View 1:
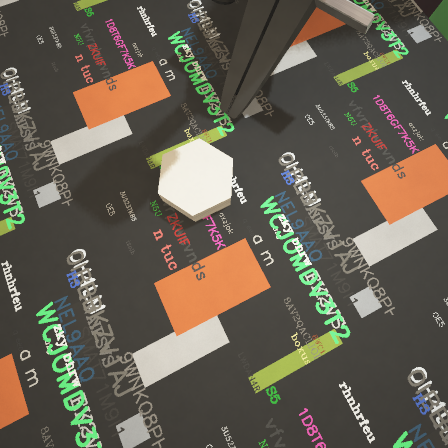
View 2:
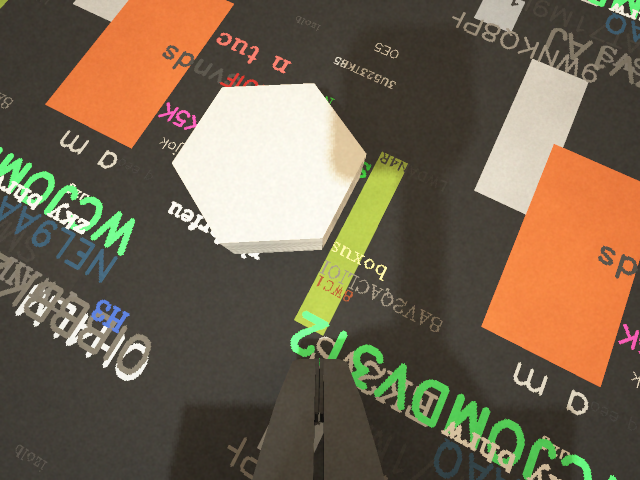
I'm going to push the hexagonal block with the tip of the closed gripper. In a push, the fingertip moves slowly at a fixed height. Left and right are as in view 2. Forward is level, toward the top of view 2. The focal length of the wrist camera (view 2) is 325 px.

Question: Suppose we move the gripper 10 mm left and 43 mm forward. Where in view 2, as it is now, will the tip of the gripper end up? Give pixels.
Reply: (288, 220)

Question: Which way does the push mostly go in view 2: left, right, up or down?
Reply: up

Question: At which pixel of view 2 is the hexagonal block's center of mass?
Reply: (273, 170)

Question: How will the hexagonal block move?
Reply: It slides along with almost no turn.

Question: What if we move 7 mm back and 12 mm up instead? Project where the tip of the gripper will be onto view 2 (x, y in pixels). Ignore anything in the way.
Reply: (319, 398)
